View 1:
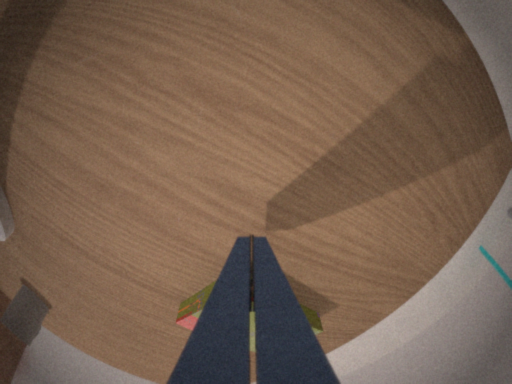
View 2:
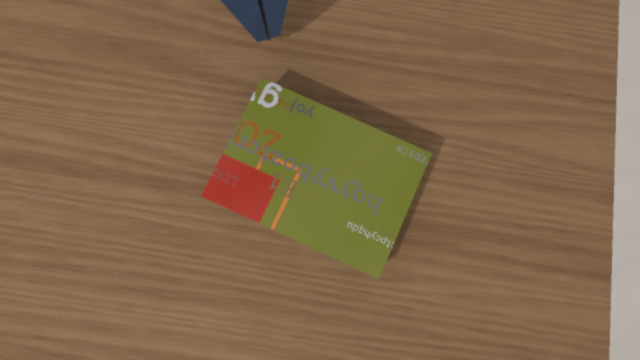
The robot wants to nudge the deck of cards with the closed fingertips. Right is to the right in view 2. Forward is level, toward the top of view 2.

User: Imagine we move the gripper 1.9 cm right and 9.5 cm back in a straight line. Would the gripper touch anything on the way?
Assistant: Yes
